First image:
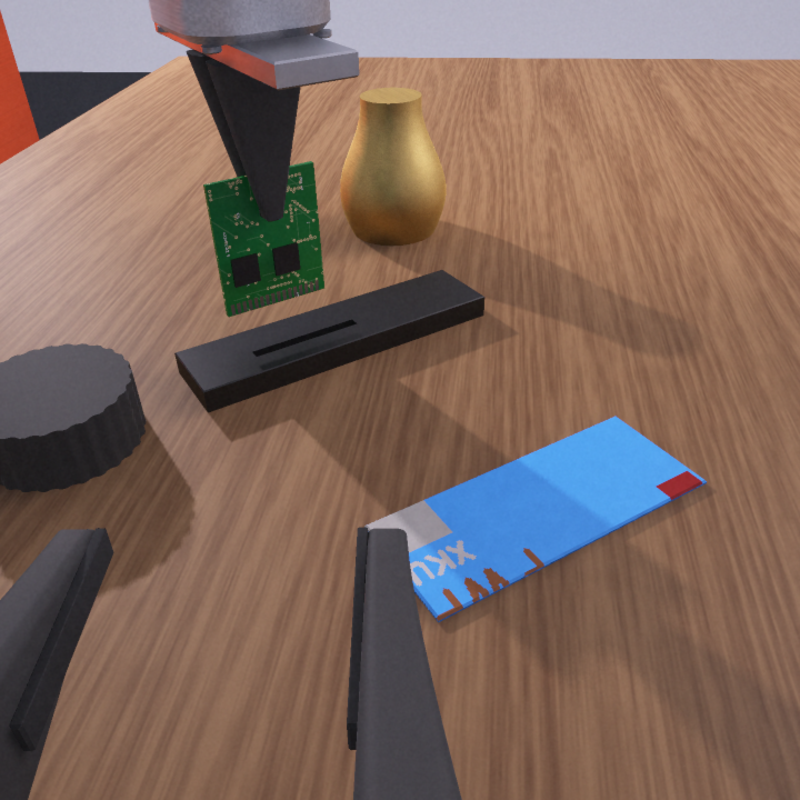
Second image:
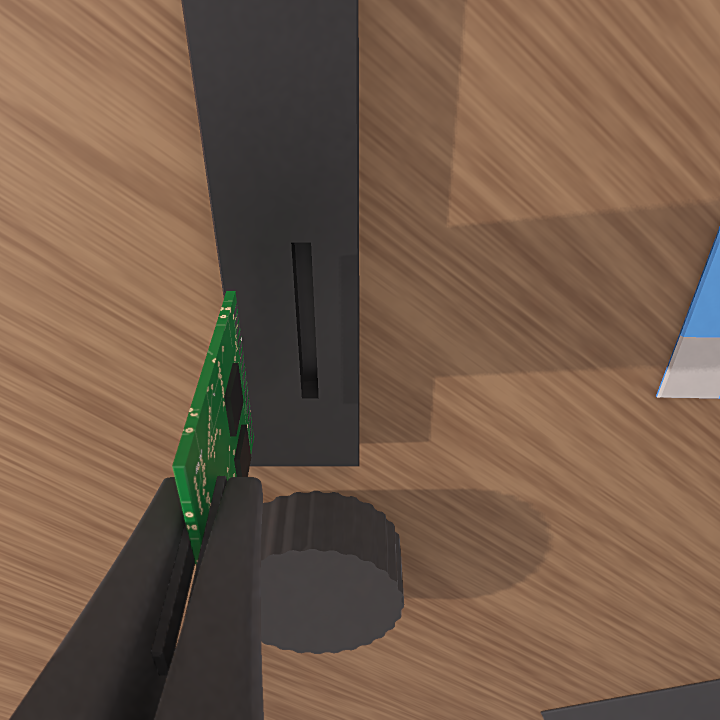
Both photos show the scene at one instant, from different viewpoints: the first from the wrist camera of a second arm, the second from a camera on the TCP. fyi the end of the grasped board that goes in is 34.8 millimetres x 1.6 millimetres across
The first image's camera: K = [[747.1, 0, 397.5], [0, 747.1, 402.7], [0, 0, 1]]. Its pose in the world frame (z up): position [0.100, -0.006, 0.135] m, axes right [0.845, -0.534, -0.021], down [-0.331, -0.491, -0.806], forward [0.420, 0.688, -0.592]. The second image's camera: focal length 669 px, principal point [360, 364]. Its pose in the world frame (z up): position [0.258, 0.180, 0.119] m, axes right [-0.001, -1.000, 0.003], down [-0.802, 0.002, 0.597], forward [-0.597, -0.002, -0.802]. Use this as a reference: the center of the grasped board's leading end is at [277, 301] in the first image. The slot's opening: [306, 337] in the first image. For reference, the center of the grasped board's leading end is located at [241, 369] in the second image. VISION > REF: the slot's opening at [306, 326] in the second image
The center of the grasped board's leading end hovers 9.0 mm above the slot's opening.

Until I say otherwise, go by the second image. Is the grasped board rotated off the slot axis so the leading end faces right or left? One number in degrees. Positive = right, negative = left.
0
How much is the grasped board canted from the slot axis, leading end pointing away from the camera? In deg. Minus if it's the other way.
0
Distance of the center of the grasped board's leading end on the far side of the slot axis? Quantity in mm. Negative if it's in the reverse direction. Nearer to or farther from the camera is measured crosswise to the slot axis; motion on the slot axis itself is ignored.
+6.2
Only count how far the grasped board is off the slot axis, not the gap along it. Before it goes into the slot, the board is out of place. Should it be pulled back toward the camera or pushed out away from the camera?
Pulled back
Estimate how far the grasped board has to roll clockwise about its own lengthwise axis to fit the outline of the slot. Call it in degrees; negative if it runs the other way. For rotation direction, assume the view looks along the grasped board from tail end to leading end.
0
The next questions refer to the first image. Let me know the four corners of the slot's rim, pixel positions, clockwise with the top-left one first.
[251, 351], [352, 319], [357, 323], [256, 357]
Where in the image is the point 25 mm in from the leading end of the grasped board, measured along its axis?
[267, 230]
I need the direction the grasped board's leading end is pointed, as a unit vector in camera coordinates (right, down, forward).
[0.02, 0.81, 0.59]
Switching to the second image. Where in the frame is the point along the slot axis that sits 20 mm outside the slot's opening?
[298, 389]
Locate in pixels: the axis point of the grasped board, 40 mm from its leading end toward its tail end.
[202, 537]
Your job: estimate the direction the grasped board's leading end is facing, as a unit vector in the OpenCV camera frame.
[0.00, -0.60, 0.80]
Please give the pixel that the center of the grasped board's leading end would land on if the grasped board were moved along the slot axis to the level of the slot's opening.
[247, 342]
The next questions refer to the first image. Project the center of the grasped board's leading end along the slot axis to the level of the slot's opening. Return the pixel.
[280, 325]
